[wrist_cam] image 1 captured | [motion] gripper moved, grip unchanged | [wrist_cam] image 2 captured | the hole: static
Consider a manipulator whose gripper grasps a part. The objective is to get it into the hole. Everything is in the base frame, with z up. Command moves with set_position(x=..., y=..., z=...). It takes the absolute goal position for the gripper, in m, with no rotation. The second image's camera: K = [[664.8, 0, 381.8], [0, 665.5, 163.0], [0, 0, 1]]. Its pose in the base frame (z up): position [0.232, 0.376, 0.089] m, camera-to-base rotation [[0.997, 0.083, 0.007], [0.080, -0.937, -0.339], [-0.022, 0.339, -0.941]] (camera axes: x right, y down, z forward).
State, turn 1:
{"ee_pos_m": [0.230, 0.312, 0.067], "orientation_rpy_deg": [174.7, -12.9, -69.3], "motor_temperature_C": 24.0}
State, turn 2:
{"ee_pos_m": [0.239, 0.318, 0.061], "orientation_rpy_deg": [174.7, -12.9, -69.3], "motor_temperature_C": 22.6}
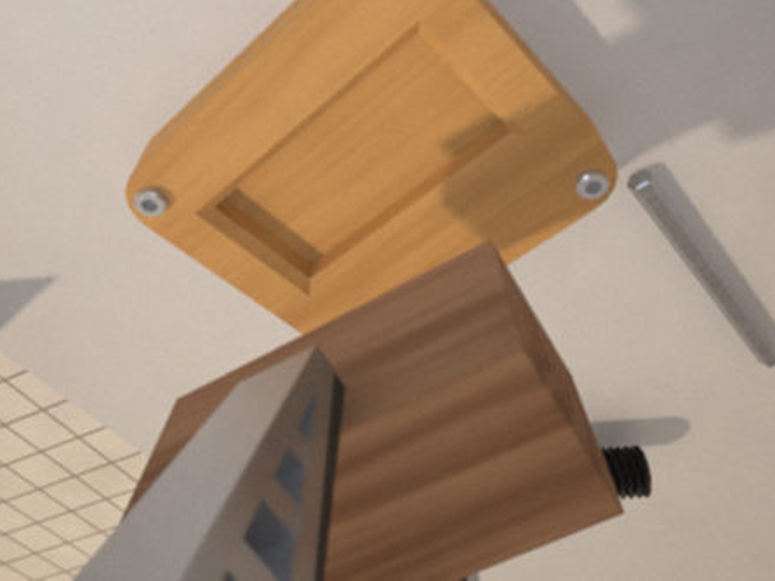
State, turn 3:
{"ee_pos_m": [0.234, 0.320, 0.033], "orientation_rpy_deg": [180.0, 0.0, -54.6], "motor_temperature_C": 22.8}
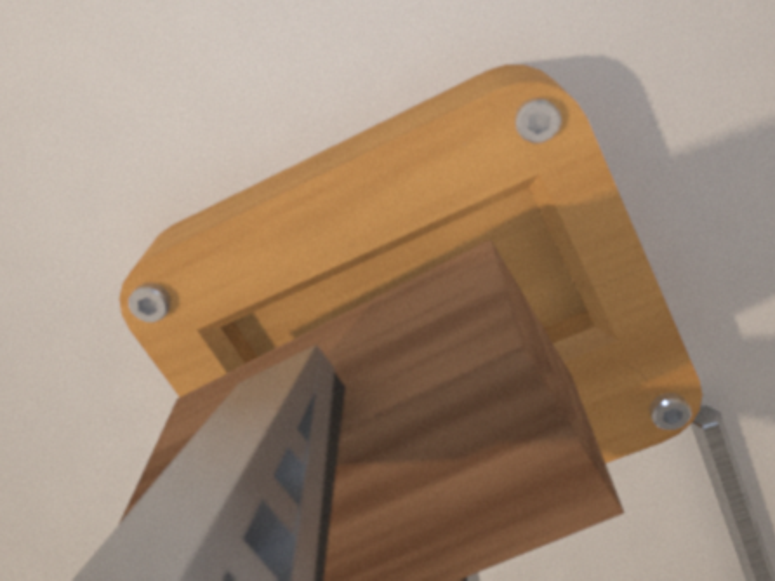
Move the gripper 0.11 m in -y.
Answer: set_position(x=0.234, y=0.210, z=0.033)

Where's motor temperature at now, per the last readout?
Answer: 22.8 C

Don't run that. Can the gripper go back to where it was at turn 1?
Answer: set_position(x=0.230, y=0.312, z=0.067)
